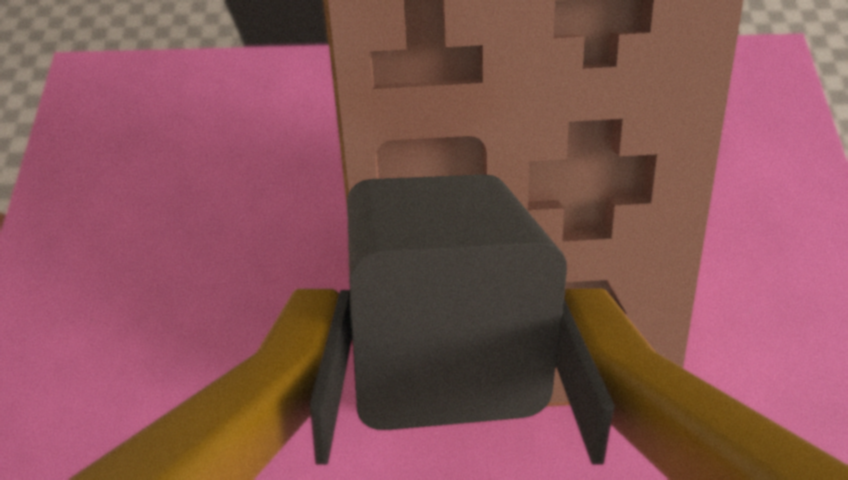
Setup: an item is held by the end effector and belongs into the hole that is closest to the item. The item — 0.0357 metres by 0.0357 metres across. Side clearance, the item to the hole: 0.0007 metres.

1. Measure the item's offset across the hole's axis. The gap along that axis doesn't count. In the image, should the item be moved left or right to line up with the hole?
Right
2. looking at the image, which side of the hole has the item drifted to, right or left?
left
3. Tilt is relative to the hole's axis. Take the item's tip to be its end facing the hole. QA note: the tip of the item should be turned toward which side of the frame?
Right
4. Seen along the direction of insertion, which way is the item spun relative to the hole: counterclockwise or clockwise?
It's spun clockwise.
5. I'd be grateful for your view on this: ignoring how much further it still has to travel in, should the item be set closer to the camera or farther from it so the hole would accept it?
farther
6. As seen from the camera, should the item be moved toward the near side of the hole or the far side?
far
